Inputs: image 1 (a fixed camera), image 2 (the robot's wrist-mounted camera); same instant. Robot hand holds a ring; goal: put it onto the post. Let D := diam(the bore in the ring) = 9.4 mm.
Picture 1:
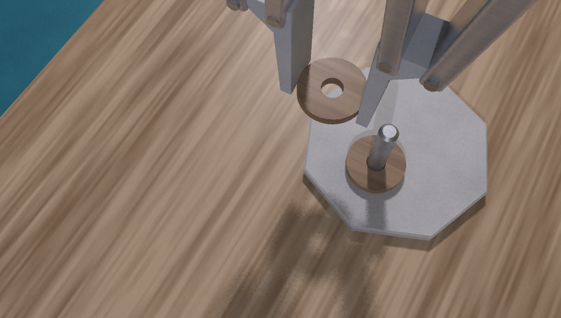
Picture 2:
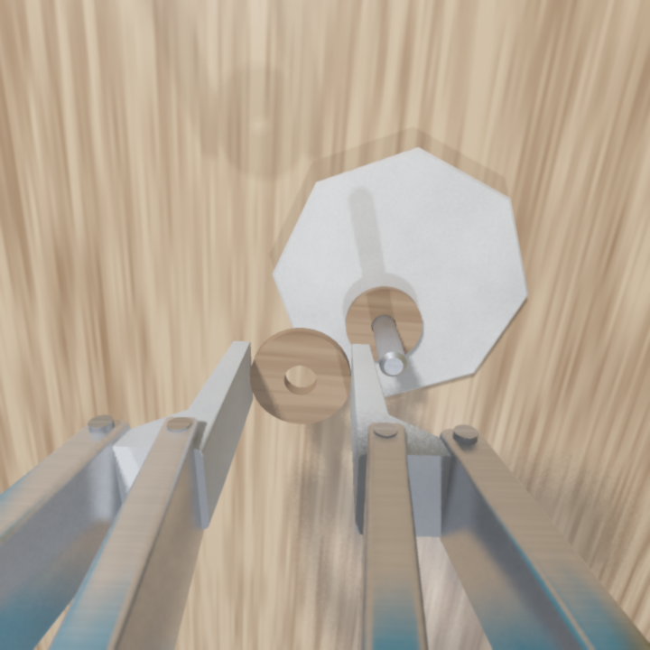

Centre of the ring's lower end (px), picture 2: (301, 373)

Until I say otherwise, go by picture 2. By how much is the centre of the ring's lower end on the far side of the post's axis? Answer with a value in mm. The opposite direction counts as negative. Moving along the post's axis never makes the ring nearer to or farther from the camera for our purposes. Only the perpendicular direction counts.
-3.0

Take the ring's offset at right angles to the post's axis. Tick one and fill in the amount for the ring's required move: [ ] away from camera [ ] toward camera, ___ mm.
Away from camera, 3.0 mm
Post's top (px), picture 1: (389, 131)
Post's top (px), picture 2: (393, 366)
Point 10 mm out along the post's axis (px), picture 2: (397, 381)
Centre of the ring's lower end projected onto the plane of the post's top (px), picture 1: (329, 103)
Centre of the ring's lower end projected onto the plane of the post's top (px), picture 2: (303, 361)
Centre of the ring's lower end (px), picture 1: (331, 93)
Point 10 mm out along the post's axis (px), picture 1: (394, 120)
